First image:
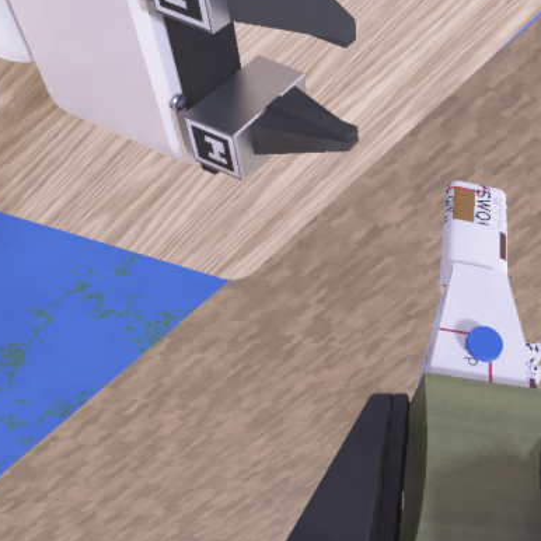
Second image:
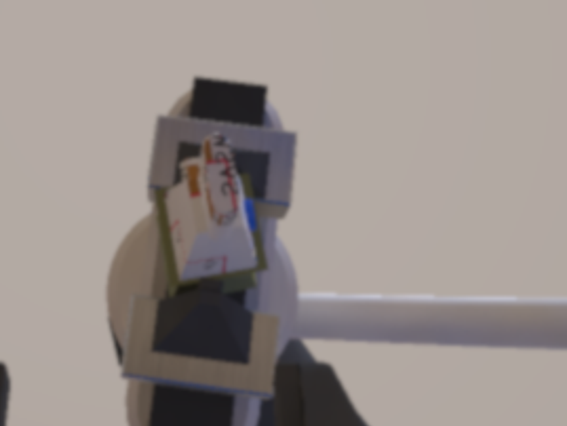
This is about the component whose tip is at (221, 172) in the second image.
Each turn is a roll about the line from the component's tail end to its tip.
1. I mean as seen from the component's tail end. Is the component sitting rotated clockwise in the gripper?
Yes

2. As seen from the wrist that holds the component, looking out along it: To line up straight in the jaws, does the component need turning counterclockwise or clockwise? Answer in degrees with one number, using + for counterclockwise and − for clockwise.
17.3

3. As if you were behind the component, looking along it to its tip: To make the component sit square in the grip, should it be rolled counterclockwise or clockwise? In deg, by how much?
Counterclockwise, 17.3 deg

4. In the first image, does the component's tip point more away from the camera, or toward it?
Away

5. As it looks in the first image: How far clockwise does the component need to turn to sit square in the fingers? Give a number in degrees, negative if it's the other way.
-17.3
